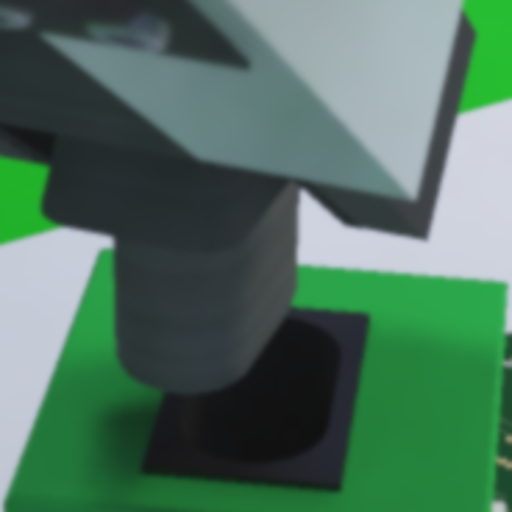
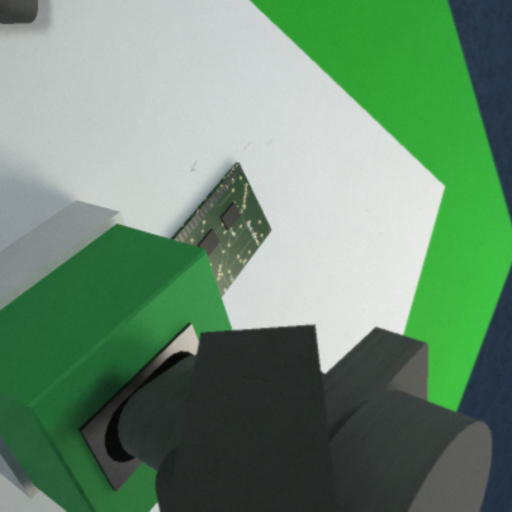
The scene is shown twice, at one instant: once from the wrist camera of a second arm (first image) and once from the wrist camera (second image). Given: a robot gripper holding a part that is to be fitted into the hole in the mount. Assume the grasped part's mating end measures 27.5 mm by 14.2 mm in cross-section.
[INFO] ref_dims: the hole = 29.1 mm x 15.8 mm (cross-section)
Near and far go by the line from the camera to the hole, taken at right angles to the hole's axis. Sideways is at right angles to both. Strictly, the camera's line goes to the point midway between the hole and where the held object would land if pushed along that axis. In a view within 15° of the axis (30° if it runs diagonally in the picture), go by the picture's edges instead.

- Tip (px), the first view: [207, 327]
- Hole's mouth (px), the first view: [261, 385]
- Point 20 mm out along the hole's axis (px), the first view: [265, 221]
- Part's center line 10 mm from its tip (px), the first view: [208, 244]
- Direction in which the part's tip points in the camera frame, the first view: [-0.03, 0.81, 0.59]
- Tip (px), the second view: [166, 400]
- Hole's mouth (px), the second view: [155, 404]
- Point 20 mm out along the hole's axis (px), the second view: [219, 439]
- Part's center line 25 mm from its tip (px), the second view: [255, 446]
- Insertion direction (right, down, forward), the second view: [-0.78, -0.16, 0.61]
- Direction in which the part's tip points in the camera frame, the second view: [-0.78, -0.16, 0.61]
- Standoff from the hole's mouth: 7.0 mm
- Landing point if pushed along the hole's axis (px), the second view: [145, 388]
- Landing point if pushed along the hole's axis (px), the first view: [207, 383]

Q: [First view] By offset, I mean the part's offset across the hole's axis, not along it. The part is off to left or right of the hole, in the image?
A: Left

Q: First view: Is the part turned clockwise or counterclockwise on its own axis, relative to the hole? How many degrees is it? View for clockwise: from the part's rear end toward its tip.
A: 13.0° clockwise

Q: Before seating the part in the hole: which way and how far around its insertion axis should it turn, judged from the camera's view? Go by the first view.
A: counterclockwise 13.0°

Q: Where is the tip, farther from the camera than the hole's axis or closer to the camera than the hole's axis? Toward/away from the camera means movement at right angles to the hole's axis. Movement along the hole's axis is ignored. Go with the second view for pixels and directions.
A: Closer
